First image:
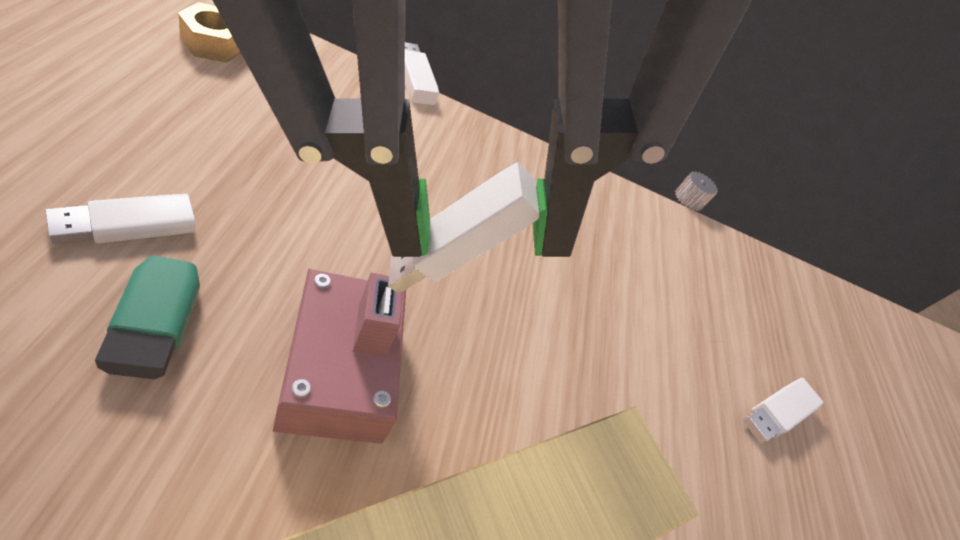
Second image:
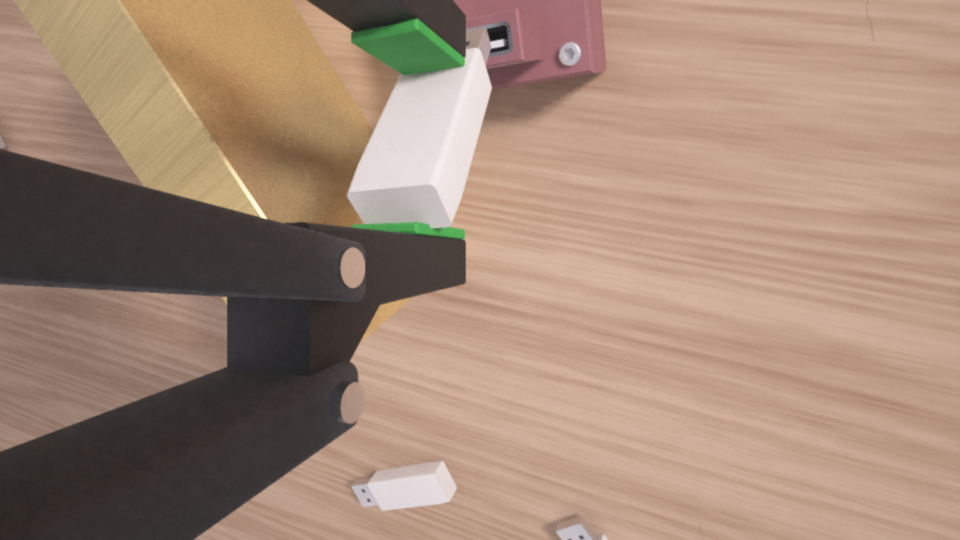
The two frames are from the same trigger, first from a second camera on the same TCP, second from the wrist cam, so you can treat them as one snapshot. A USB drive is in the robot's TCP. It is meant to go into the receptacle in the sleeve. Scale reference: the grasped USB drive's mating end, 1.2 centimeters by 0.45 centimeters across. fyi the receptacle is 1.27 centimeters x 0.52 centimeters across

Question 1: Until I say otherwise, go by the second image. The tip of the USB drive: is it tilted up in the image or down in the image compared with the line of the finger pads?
Up
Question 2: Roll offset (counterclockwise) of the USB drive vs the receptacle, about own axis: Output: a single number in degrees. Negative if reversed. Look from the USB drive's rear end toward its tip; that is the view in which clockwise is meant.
-1
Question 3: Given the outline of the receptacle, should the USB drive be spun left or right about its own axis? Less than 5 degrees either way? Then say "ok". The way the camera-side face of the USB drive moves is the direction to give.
ok
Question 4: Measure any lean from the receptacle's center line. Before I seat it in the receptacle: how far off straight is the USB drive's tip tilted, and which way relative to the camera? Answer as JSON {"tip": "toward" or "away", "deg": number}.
{"tip": "away", "deg": 9}
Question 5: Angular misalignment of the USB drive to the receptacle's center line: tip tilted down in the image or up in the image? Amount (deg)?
Up, 29 degrees
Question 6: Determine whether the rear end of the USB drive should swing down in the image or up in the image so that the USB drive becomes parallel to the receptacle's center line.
Up
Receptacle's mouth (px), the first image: (385, 298)
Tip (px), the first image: (394, 275)
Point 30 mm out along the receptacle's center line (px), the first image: (410, 236)
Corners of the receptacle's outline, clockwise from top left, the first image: (378, 280), (394, 283), (391, 316), (375, 313)
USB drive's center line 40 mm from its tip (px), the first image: (502, 206)
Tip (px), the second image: (461, 42)
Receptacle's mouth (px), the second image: (481, 42)
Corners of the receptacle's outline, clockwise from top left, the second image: (454, 35), (506, 24), (509, 49), (458, 59)
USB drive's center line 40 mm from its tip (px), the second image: (413, 170)
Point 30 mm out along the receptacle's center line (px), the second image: (423, 41)
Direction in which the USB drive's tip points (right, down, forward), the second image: [0.17, -0.77, 0.61]
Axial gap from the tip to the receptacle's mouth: 12.1 mm
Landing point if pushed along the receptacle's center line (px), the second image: (481, 42)
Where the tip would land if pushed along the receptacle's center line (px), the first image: (385, 298)
